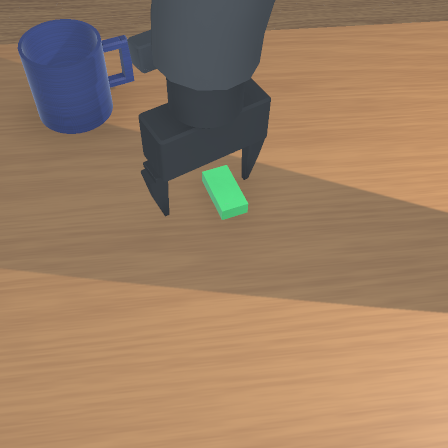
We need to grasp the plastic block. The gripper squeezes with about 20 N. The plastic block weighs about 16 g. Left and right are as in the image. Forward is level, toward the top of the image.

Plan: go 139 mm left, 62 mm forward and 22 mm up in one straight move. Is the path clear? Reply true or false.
false
